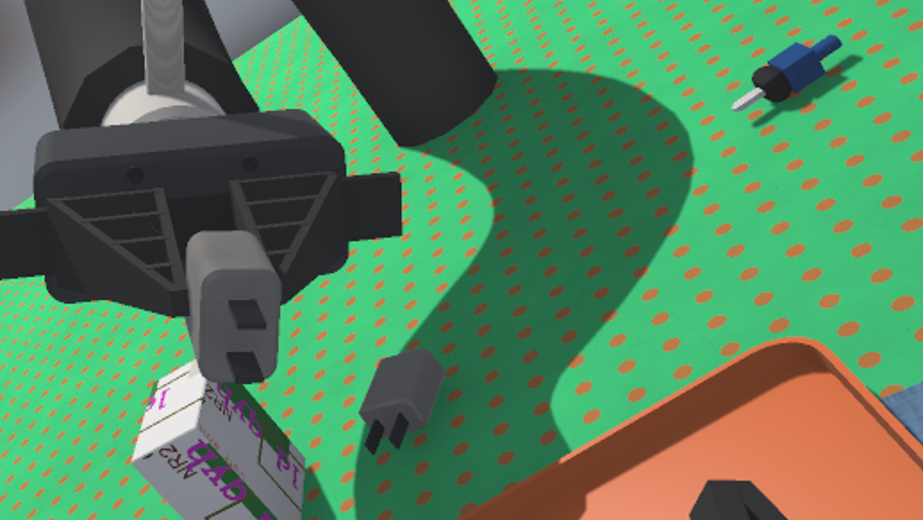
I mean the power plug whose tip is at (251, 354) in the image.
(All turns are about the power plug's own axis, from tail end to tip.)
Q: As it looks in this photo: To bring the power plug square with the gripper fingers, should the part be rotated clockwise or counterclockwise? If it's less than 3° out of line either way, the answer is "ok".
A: counterclockwise
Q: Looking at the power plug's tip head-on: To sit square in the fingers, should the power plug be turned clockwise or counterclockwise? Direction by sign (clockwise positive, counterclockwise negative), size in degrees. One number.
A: -6
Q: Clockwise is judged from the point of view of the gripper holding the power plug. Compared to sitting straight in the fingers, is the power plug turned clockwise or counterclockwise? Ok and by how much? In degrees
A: 6° counterclockwise
